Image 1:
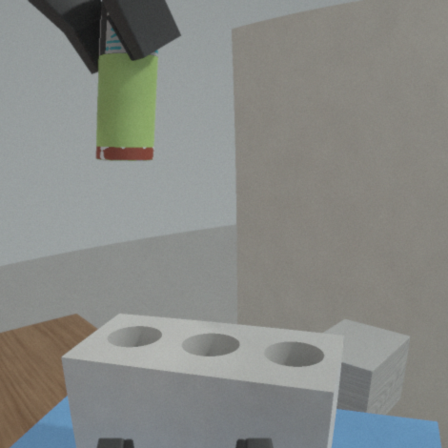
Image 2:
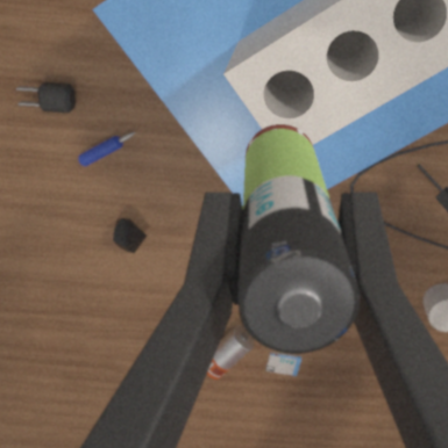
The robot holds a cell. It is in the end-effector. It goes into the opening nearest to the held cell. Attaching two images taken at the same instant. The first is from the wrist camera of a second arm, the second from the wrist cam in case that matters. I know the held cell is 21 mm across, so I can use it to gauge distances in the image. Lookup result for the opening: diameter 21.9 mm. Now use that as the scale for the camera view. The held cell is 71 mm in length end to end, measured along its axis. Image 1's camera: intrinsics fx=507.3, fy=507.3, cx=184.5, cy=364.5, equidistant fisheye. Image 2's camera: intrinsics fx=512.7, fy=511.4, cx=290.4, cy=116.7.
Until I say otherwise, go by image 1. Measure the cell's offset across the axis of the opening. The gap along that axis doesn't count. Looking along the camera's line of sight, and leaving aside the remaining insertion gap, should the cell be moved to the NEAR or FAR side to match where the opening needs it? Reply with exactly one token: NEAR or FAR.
NEAR
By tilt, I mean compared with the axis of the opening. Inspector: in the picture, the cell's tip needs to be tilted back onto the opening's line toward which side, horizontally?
Right
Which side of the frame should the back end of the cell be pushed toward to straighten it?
Left
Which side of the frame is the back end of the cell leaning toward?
Right
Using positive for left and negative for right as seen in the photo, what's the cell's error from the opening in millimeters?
-1.1 mm
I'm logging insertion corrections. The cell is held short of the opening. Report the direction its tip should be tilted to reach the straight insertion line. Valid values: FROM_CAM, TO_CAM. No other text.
TO_CAM
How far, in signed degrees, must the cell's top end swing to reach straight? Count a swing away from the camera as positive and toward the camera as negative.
+2°
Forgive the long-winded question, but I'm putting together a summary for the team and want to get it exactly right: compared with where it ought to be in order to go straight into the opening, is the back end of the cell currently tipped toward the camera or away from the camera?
Toward
